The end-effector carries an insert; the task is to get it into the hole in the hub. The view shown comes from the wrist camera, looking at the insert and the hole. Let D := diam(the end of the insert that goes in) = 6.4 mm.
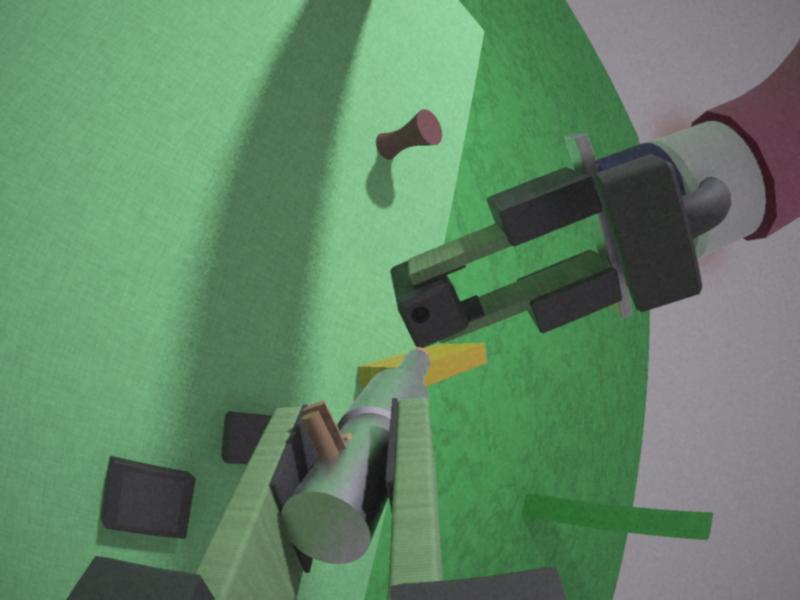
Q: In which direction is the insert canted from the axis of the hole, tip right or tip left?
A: Right

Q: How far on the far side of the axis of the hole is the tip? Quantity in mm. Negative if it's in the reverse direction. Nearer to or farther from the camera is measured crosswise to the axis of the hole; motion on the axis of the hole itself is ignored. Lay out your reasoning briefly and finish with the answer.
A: Tip at (419, 356), hole at (420, 315)
Gap along the axis ≈ 25.3 mm
Pushed straight in, it lands at (411, 325)
Its miss has a component of 7.3 px farther from the camera
Scale that way ≈ 2.34 px/mm
Offset = 7.3 / 2.34 = 3.1 mm
So: 3.1

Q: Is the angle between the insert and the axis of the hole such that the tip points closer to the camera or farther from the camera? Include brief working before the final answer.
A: Tip at (419, 356)
50 mm back along its center line: (388, 415)
If it were straight, that would be at (445, 456)
The difference has a component of 46.1 px closer to the camera
At about 3.24 px/mm, that's 46.1 / 3.24 = 14.2 mm
Its tail end leans asin(14.2 / 50) = 16° that way, so its tip points farther from the camera
So: Farther

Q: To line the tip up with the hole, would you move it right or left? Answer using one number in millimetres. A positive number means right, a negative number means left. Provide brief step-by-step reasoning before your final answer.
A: Tip at (419, 356), hole at (420, 315)
Gap along the axis ≈ 25.3 mm
Pushed straight in, it lands at (411, 325)
Its miss has a component of 11.2 px left
Scale that way ≈ 2.58 px/mm
Offset = 11.2 / 2.58 = 4.3 mm
So: 4.3
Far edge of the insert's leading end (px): (421, 365)
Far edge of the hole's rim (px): (422, 323)
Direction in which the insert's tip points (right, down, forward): [0.19, -0.15, 0.97]
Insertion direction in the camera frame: [-0.08, -0.37, 0.93]
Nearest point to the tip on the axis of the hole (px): (430, 345)
